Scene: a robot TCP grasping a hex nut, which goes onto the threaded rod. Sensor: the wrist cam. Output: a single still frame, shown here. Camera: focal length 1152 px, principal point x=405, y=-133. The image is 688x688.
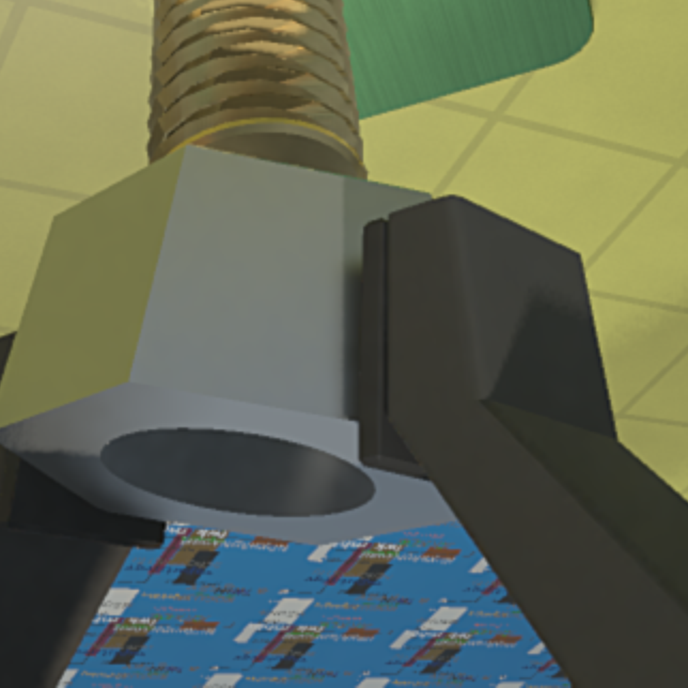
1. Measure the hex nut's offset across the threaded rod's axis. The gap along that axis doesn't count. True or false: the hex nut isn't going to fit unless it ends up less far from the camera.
False

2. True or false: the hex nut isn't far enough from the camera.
True

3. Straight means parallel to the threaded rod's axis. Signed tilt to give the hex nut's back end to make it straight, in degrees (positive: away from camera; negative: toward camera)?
-10°

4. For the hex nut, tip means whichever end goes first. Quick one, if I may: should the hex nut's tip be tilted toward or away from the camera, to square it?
Away

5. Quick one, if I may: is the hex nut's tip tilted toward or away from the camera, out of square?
Toward

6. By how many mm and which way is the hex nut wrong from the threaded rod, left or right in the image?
1.4 mm right

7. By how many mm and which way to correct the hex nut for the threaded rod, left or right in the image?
1.4 mm left

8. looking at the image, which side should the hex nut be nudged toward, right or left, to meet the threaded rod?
left

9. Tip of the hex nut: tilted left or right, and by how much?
Right by 13°

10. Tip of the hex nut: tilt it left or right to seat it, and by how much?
Left by 13°

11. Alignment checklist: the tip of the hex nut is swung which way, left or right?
right
